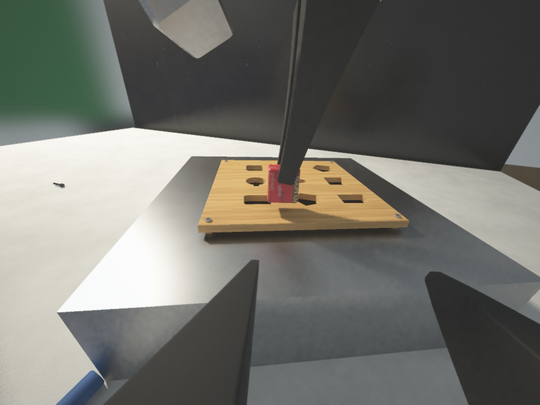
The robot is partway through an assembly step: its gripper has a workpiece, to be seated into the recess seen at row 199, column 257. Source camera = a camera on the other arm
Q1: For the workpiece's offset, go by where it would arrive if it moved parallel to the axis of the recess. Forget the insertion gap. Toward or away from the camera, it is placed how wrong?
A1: Too much toward the camera
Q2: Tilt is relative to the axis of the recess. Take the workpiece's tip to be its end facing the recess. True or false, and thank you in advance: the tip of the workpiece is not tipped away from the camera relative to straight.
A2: True
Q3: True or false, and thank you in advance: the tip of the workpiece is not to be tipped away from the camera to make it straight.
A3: False
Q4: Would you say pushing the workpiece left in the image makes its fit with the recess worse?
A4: No
